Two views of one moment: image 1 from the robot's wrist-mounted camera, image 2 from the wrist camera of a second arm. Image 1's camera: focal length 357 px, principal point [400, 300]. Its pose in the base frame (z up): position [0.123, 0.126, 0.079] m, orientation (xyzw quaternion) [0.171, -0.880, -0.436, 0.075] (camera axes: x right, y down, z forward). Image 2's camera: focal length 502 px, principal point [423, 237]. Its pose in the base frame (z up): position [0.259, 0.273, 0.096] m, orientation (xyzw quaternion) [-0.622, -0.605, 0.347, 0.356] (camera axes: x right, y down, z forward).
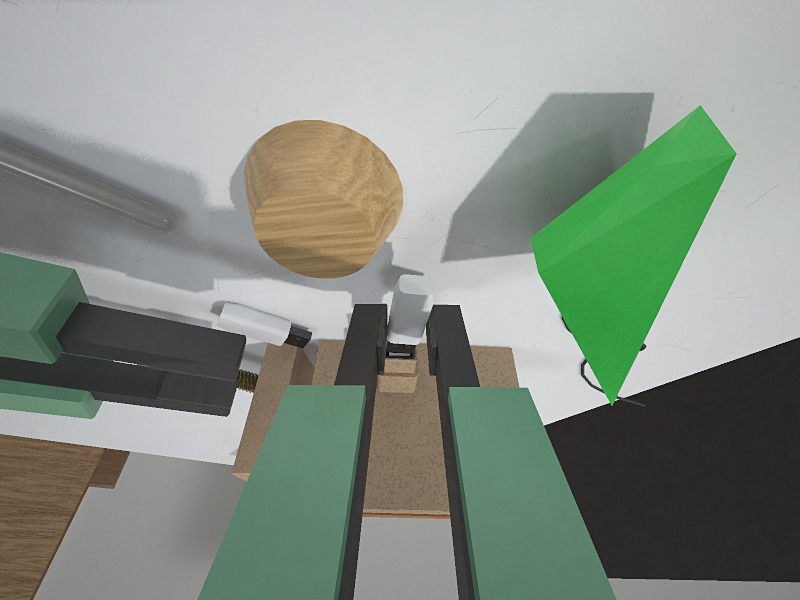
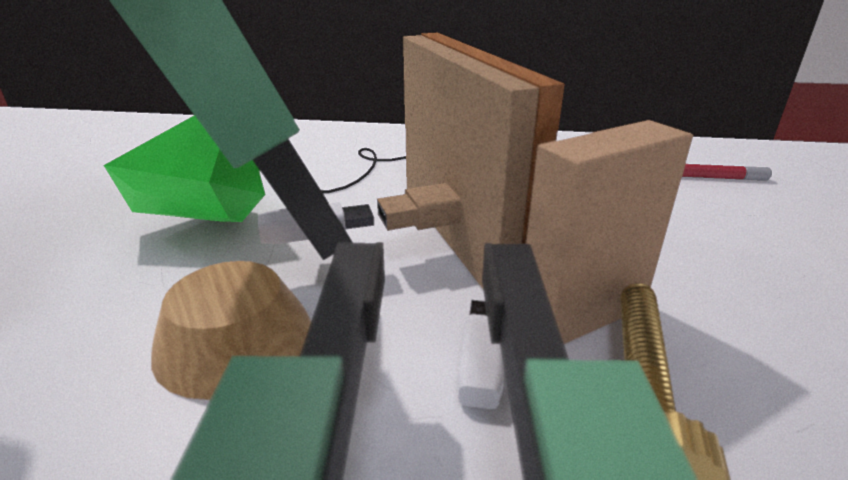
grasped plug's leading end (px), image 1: [400, 348]
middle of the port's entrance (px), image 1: [399, 351]
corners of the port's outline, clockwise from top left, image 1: [386, 346], [413, 347], [413, 356], [385, 355]
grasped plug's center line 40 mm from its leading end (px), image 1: [414, 292]
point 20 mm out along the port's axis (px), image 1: [402, 327]
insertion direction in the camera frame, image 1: [-0.06, 0.61, 0.79]
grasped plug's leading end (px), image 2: [371, 214]
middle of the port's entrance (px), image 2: [382, 214]
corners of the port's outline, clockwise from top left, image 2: [377, 203], [385, 215], [386, 226], [378, 213]
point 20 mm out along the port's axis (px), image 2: [334, 222]
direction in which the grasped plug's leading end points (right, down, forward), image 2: [0.96, -0.14, 0.24]
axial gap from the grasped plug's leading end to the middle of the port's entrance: 4.4 mm
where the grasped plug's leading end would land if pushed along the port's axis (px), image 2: [381, 212]
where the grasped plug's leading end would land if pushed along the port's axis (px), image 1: [399, 353]
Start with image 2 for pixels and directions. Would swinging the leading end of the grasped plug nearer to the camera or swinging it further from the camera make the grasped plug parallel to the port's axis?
further
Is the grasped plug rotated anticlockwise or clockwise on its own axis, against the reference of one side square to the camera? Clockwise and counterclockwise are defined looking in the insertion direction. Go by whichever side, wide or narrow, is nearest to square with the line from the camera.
clockwise
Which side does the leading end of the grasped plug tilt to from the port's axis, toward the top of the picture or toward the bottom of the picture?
down
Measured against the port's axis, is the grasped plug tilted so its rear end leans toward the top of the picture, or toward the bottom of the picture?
up
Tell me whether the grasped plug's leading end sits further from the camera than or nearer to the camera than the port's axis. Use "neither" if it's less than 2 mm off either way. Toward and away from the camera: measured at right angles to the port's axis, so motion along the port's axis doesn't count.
neither
